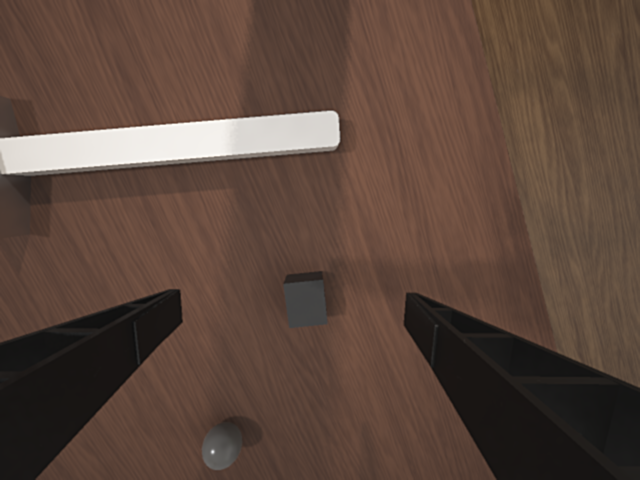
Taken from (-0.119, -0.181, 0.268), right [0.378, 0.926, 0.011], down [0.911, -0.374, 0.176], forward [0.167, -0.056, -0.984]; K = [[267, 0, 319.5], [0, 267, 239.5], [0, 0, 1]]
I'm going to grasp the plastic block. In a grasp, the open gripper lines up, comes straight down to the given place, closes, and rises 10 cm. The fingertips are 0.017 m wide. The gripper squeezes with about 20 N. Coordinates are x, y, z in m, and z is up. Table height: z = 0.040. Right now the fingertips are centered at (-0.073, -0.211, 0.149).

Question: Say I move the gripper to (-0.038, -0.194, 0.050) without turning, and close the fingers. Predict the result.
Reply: It's held firmly, and lifts cleanly.
